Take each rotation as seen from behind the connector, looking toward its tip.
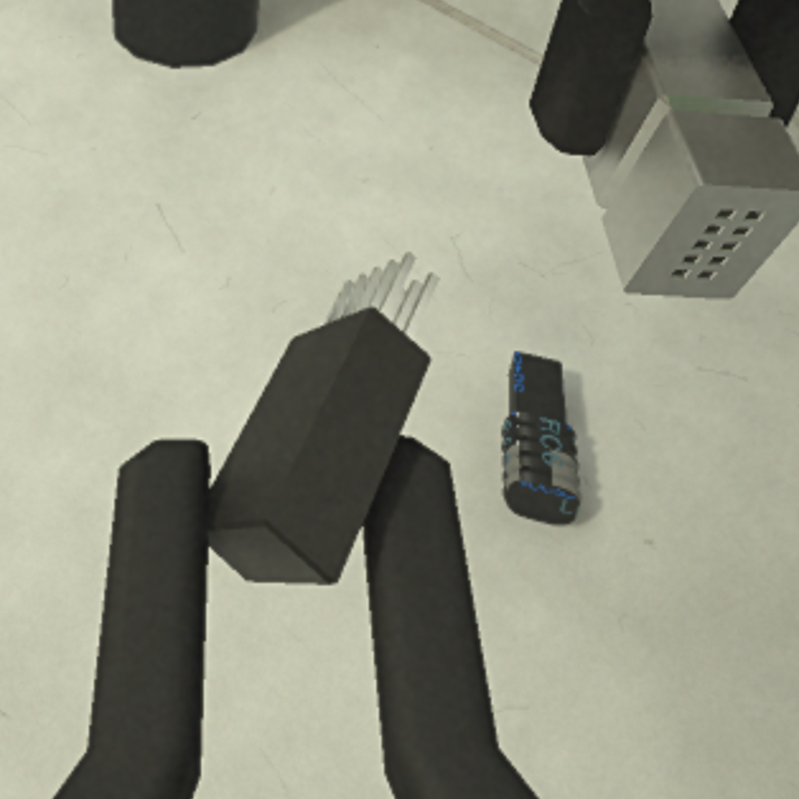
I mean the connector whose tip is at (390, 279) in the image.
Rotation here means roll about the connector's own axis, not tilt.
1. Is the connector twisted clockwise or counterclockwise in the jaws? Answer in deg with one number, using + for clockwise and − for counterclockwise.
+30.8
